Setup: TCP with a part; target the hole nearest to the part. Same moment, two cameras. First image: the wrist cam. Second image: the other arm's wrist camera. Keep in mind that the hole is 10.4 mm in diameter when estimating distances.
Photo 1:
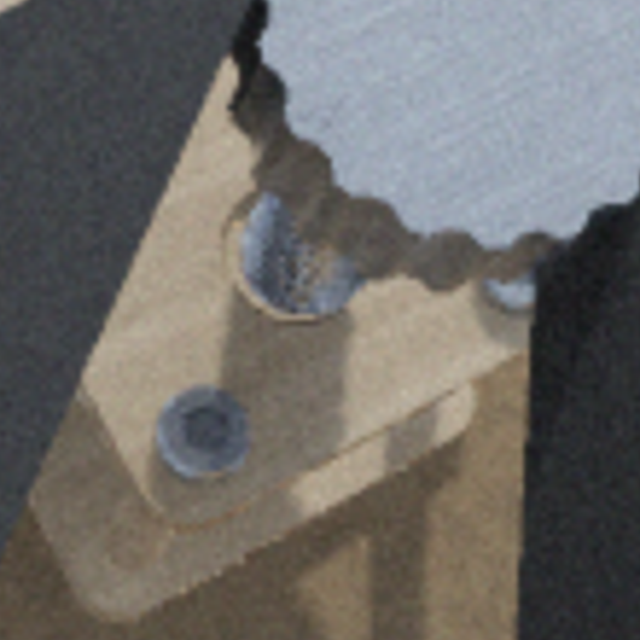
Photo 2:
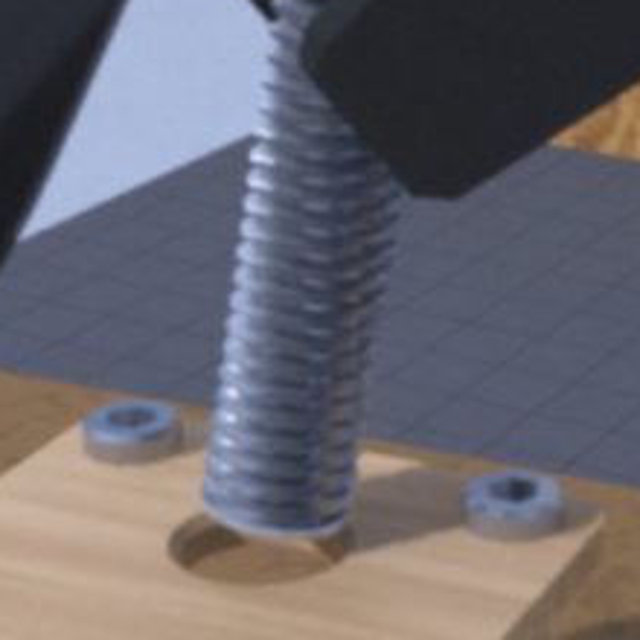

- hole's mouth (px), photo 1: (295, 252)
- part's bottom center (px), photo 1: (301, 256)
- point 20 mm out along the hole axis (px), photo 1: (369, 135)
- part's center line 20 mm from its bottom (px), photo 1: (362, 178)
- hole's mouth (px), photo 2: (261, 541)
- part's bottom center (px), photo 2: (275, 510)
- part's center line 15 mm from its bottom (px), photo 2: (308, 290)
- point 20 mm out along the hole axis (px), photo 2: (255, 247)
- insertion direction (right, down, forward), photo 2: [-0.01, 0.97, 0.26]
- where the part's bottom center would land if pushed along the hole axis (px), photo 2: (276, 536)
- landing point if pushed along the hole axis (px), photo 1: (295, 265)
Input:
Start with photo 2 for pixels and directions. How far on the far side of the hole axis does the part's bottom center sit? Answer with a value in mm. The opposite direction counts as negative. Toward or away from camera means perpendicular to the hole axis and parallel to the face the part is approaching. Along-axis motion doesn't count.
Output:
1
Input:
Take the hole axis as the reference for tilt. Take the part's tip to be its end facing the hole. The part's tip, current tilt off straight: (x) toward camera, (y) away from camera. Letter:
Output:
x
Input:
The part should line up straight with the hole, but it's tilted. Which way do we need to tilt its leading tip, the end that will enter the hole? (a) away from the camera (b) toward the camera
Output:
a
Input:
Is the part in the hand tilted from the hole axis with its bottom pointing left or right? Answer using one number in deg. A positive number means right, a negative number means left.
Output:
-9
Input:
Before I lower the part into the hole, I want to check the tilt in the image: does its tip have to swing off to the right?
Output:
Yes
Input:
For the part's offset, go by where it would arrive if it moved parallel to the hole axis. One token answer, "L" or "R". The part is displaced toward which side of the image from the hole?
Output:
R
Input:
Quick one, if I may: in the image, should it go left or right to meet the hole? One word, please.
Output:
left
